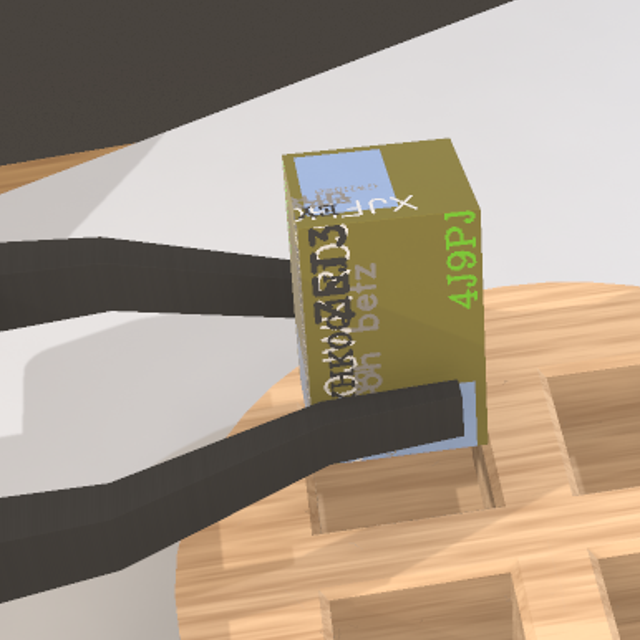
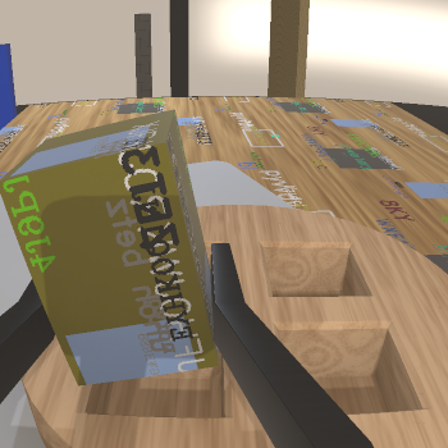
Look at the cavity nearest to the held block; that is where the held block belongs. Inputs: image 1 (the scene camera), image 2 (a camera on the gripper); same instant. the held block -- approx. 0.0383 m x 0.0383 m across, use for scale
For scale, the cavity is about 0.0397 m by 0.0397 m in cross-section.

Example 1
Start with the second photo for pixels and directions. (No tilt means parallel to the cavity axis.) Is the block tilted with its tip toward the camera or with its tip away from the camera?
It's tilted 4° with its tip toward the camera.

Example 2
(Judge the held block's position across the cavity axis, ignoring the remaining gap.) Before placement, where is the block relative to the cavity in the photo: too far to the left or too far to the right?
It's too far to the left.

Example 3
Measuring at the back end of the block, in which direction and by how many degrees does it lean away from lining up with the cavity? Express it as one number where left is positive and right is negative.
+11°

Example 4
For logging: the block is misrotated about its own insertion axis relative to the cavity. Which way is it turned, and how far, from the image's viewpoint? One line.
counterclockwise 2 degrees
